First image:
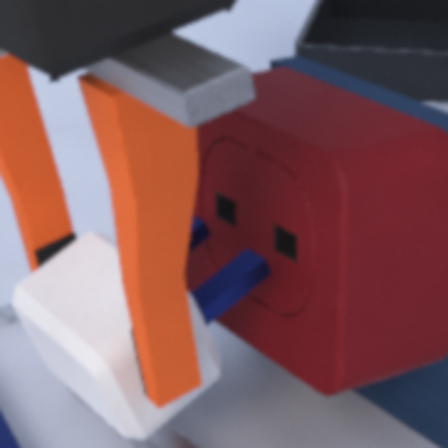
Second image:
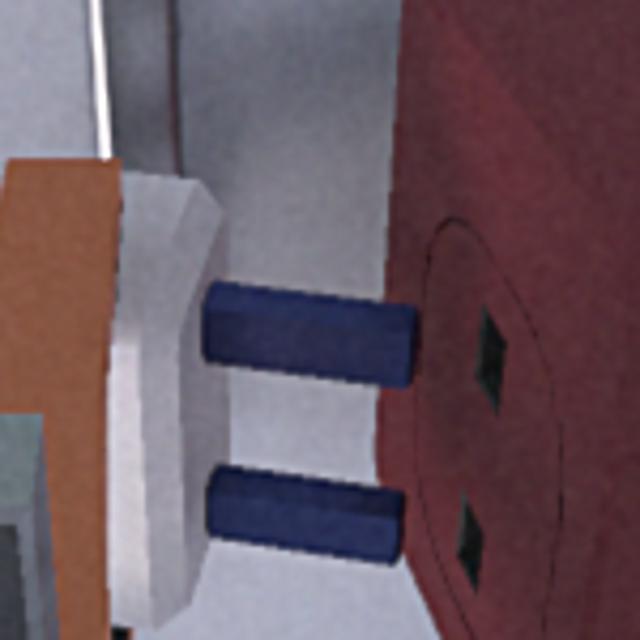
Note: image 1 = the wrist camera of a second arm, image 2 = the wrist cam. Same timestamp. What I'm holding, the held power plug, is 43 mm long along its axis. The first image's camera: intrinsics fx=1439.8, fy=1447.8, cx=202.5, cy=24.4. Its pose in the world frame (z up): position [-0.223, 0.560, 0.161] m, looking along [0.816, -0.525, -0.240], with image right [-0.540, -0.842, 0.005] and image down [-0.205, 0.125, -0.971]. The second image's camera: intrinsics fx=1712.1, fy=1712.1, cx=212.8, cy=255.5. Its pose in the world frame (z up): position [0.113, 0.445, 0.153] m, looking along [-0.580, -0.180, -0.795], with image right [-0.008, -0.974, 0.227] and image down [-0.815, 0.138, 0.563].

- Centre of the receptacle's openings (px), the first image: (254, 225)
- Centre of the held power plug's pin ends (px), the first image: (230, 240)
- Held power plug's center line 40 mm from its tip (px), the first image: (78, 359)
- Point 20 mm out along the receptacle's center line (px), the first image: (173, 245)
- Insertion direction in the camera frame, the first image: [0.84, -0.13, 0.53]
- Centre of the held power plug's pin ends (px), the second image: (410, 443)
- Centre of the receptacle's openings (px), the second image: (479, 456)
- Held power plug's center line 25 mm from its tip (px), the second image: (139, 404)
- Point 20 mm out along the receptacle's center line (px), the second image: (262, 492)
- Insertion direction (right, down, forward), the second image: [0.97, -0.14, 0.18]
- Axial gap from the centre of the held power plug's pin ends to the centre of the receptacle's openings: 5.7 mm
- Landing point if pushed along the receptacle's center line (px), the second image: (470, 433)
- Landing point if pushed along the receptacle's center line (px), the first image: (252, 235)

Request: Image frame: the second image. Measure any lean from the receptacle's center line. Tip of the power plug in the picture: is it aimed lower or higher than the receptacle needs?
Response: lower

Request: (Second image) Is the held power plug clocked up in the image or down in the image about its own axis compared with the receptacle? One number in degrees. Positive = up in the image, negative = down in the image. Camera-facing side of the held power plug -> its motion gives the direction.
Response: -1.7

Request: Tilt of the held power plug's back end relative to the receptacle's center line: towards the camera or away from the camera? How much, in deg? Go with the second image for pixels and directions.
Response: Away, 19.2°

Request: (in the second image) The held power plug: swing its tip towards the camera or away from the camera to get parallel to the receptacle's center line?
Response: Away

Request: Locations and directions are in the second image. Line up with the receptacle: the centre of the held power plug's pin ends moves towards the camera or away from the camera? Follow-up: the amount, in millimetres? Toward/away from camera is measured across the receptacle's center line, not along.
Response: Towards, 1.2 mm

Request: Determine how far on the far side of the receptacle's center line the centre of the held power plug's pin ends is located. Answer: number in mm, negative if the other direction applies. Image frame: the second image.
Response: 1.2

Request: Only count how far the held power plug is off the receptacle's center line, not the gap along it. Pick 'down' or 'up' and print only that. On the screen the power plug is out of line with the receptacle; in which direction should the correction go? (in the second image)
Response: down
